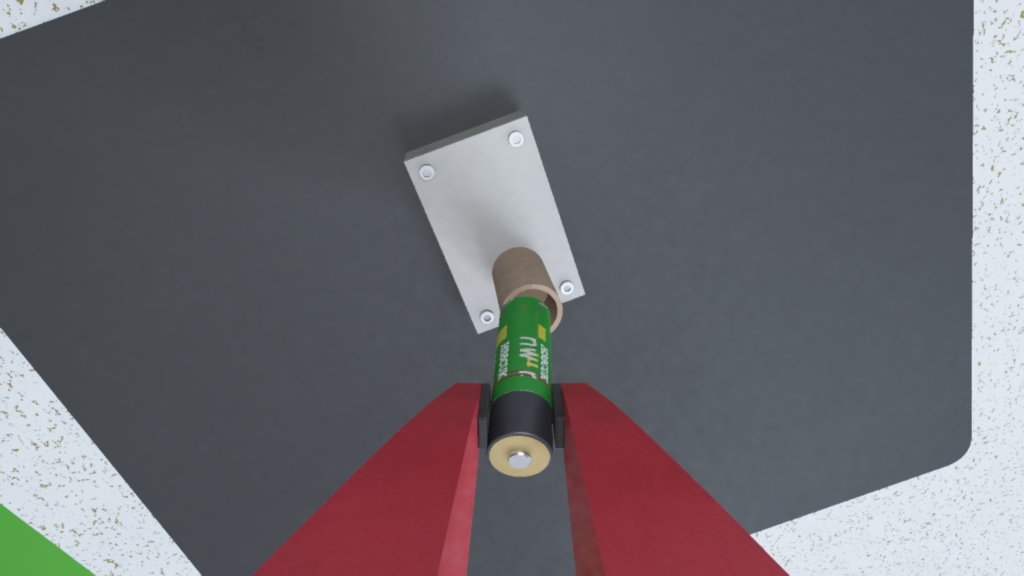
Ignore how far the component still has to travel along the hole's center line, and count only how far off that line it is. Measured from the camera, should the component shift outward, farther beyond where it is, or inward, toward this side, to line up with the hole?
Outward
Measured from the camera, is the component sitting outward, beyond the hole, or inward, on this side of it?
Inward
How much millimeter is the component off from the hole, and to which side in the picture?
2.3 mm to the left
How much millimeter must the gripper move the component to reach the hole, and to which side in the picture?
2.3 mm to the right
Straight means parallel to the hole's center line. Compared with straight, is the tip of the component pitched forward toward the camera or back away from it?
The tip is pitched forward toward the camera.
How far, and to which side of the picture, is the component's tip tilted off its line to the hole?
11° to the right
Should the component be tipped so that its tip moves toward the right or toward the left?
Its tip should move toward the left.
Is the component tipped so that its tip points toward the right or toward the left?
Its tip points toward the right.
